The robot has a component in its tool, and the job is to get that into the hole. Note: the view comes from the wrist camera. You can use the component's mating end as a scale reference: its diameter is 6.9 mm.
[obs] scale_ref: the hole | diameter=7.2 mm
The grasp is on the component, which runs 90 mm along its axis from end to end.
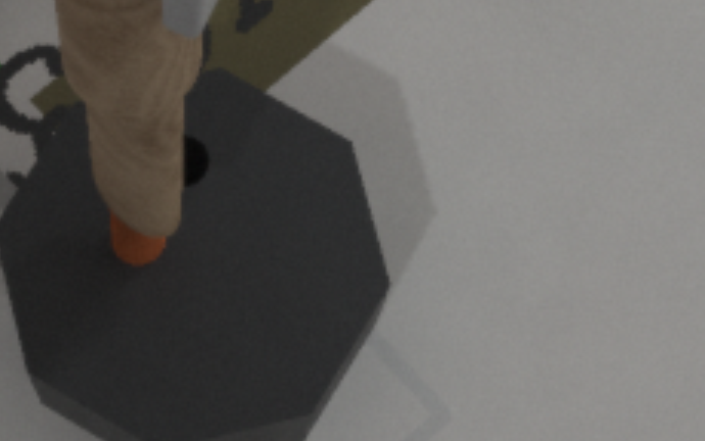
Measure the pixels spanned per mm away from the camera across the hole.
7.2
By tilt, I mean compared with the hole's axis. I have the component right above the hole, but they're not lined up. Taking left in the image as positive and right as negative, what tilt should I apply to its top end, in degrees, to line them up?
2°
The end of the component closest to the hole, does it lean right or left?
It leans left.
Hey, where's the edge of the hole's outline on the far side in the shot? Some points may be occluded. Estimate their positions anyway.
(179, 135)
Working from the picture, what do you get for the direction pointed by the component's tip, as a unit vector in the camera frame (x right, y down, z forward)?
[0.00, 0.25, 0.97]
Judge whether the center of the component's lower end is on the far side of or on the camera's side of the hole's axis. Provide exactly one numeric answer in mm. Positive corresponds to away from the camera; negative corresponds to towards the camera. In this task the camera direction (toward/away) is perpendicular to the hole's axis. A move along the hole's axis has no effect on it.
-10.6
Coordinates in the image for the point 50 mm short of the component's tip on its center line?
(131, 59)
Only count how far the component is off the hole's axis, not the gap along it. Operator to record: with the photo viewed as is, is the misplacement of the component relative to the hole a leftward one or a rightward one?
Leftward
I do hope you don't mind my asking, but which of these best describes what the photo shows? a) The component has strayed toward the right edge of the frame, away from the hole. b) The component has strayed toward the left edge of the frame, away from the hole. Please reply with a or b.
b
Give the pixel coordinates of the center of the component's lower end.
(138, 241)
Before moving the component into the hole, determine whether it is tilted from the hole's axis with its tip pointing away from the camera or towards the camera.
Towards
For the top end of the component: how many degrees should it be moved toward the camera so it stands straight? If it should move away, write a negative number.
+5°
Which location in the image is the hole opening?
(182, 161)
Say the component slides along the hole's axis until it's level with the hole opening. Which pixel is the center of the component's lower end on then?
(138, 242)
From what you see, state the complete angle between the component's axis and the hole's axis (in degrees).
5°
